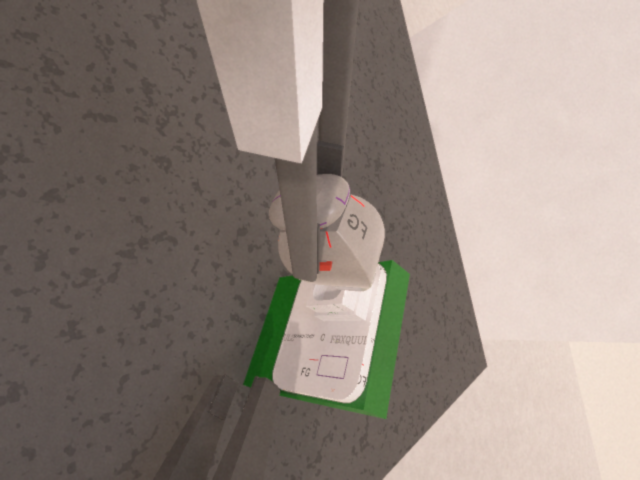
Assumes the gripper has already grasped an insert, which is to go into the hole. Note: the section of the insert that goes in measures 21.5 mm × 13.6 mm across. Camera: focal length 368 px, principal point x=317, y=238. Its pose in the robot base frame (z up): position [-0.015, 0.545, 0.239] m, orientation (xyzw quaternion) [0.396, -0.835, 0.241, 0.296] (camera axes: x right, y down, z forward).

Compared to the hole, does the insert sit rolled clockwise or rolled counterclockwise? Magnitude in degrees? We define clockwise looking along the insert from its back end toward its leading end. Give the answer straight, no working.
counterclockwise, 1°
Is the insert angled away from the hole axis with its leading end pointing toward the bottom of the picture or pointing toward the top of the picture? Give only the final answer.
down
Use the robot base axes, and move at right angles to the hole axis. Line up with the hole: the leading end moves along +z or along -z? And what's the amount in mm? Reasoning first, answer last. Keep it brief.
Move toward the bottom of the picture ≈ 11.3 mm, along [-0.37, 0.80, -0.47]
Move to the far side ≈ 31.4 mm, along [0.19, -0.43, -0.88]
z: 11.3 × -0.47 + 31.4 × -0.88 = -32.9 mm
Answer: -z, 32.9 mm
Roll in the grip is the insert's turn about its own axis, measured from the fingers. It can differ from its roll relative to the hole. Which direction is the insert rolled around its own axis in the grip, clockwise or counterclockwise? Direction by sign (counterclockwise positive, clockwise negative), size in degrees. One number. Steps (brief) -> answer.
Across its leading end, its midline runs from x=335, y=278 to x=374, y=280
Square in the fingers, that would run from x=335, y=278 to x=374, y=280
So it's rolled about 0°
Answer: 0
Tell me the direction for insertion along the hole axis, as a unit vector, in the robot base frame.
[-0.91, -0.42, 0.00]
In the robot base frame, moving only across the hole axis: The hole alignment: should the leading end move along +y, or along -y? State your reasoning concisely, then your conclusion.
Move toward the bottom of the picture ≈ 11.3 mm, along [-0.37, 0.80, -0.47]
Move to the far side ≈ 31.4 mm, along [0.19, -0.43, -0.88]
y: 11.3 × 0.8 + 31.4 × -0.43 = -4.5 mm
Answer: -y
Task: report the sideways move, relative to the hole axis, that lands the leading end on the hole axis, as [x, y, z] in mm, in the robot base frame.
[1.9, -4.3, -33.0]
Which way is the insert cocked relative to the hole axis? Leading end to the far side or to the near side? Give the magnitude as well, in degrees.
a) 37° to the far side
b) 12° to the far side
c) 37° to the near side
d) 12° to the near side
b
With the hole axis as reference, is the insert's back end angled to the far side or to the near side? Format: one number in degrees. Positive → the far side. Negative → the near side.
-12
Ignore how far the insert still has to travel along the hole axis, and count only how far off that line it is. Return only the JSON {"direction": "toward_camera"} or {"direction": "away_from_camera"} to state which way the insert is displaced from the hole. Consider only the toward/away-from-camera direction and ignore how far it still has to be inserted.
{"direction": "toward_camera"}
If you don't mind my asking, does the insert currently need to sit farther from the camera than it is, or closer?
farther
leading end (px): x=354, y=279
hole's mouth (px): x=327, y=287
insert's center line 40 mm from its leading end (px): x=321, y=224
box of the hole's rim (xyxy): [313, 274, 343, 300]
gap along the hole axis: 13.7 mm
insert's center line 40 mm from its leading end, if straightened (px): x=295, y=238
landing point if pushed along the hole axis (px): x=371, y=291
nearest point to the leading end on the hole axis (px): x=311, y=277
